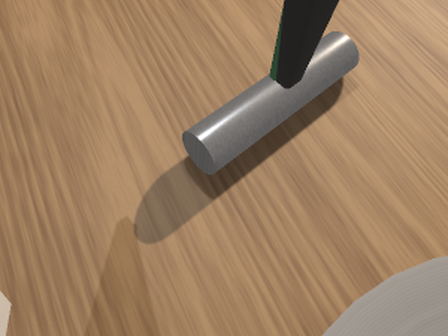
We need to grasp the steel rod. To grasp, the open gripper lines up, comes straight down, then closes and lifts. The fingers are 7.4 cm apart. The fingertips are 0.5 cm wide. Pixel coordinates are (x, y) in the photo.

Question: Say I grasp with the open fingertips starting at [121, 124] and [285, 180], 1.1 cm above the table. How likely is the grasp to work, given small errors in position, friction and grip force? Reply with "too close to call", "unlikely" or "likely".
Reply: unlikely
